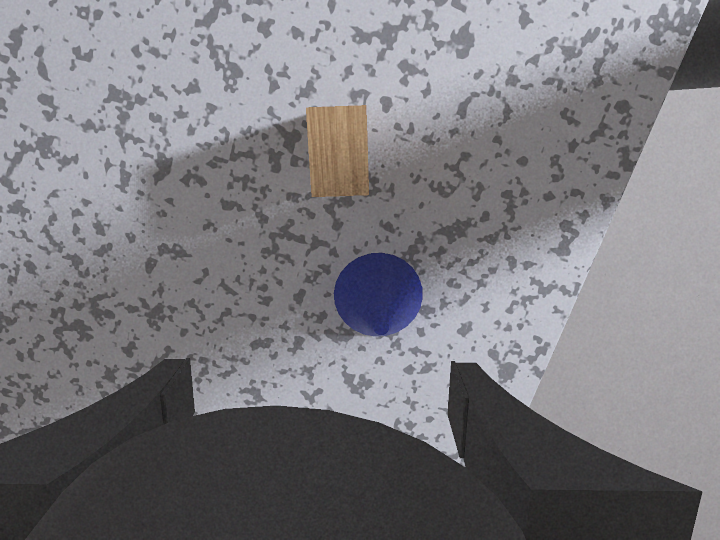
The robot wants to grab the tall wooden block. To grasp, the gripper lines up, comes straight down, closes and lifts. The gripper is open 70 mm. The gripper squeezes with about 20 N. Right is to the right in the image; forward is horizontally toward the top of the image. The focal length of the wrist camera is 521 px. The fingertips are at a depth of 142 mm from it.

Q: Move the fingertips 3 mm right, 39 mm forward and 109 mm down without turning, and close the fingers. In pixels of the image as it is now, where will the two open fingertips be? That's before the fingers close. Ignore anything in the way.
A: (265, 186) and (419, 188)

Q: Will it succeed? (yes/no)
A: yes

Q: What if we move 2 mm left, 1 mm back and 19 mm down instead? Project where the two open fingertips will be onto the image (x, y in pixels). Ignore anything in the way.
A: (204, 356) and (430, 359)

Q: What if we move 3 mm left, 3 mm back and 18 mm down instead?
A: (203, 364) and (430, 366)
